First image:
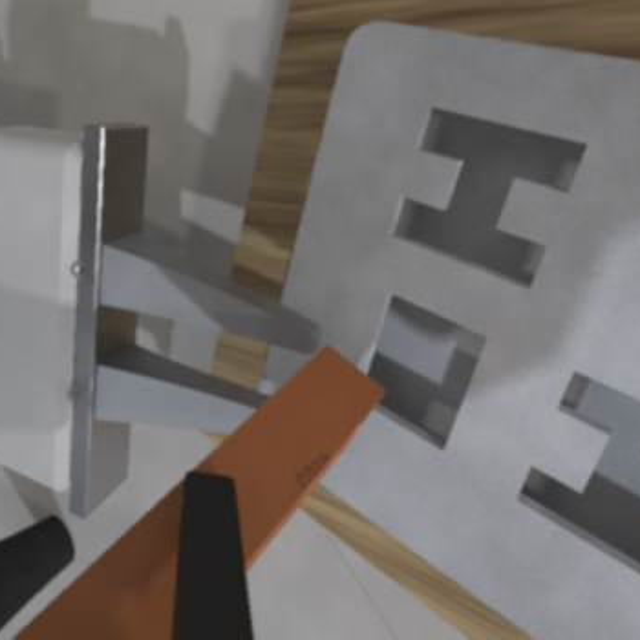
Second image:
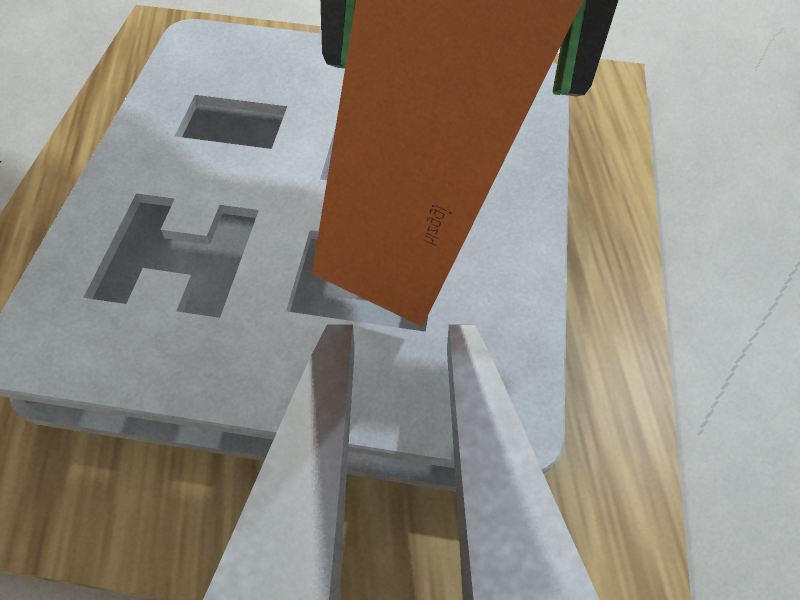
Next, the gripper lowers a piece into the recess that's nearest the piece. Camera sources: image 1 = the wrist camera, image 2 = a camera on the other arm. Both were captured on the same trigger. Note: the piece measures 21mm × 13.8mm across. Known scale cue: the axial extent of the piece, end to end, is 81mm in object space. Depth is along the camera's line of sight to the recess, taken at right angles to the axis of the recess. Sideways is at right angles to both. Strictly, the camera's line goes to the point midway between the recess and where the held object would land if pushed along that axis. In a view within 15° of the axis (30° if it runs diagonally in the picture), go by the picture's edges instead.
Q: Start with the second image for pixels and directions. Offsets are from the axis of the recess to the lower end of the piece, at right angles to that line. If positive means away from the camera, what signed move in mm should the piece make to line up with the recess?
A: +10 mm
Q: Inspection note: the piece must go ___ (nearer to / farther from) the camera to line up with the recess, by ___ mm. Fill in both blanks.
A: Farther from, 10 mm
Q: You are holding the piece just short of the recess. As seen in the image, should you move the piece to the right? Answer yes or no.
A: No
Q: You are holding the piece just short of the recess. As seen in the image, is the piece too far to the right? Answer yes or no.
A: Yes
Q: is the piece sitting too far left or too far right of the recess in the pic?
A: too far right
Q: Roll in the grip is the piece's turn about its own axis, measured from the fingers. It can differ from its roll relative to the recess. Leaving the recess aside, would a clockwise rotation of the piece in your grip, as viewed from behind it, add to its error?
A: Yes
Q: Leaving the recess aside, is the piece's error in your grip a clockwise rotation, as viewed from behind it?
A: Yes
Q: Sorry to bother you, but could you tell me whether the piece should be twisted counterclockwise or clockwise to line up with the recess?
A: Counterclockwise
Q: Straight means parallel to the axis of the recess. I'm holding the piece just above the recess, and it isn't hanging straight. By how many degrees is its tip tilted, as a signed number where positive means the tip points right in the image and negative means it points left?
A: -10°
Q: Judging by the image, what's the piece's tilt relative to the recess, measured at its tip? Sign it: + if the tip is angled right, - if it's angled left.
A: -10°
